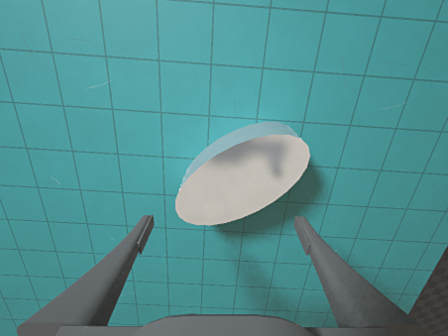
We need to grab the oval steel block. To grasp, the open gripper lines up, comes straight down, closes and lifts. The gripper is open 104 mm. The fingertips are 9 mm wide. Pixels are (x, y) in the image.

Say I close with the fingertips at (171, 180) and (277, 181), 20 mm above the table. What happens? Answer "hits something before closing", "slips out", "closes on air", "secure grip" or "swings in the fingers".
hits something before closing
